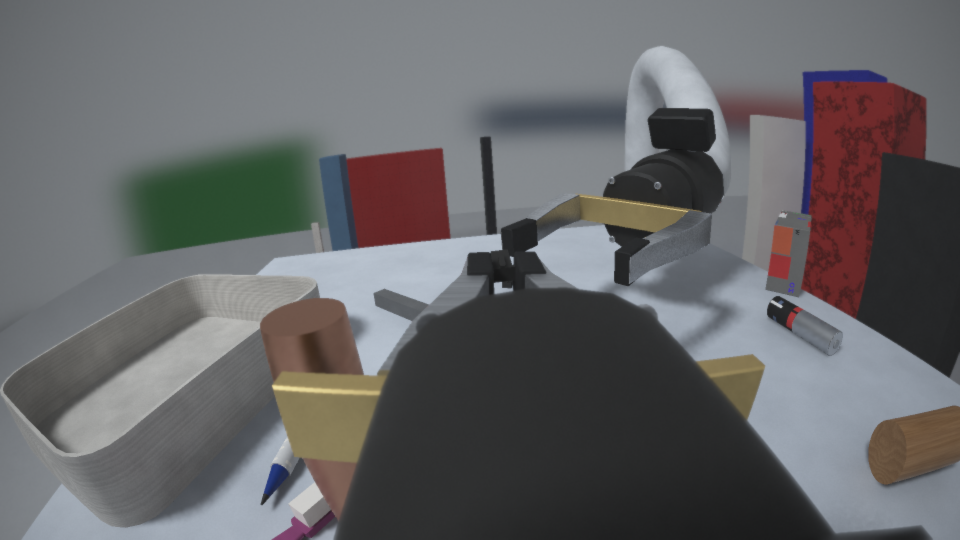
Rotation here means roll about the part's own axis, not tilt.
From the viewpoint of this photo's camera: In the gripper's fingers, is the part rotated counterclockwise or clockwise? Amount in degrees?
6° counterclockwise
